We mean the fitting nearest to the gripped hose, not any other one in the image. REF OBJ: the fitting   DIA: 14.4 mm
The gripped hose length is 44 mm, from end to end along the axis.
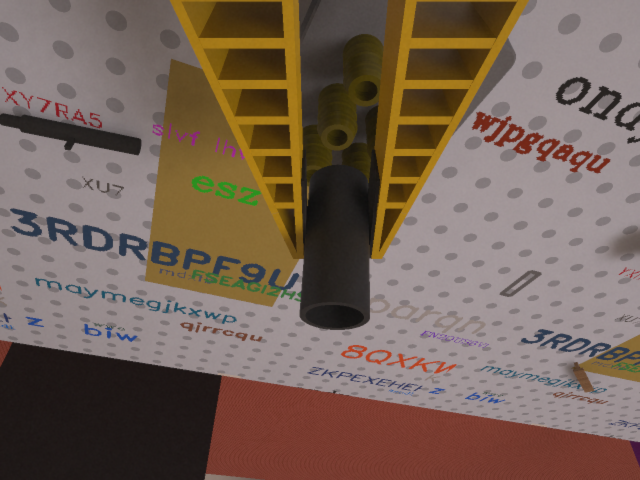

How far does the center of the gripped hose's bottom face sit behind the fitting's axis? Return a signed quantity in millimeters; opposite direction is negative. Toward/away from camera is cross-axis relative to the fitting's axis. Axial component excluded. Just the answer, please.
-3.1
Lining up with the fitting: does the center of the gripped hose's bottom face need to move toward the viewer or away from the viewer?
Away
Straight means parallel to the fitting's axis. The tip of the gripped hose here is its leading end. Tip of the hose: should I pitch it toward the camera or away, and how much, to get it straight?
Away, 6°
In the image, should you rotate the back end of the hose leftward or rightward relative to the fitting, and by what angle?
Rightward, 2°
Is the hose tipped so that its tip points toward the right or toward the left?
Its tip points toward the right.
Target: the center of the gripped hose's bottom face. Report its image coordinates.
[338, 183]
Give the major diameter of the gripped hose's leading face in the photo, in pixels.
59 px
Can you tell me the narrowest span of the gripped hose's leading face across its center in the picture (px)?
37 px
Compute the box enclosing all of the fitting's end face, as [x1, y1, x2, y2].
[321, 124, 353, 150]
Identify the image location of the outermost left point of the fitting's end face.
[321, 138]
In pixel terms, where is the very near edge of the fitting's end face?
[337, 124]
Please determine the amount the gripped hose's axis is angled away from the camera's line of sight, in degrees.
50°
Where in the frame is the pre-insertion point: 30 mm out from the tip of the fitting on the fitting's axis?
[337, 200]
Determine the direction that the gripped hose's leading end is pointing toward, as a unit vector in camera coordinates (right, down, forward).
[0.05, -0.84, 0.54]
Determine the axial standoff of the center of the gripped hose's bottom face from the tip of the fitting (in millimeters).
26.2 mm
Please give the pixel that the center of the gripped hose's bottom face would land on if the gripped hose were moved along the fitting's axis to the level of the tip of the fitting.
[338, 130]
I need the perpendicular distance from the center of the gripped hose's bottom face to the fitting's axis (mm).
3.1 mm
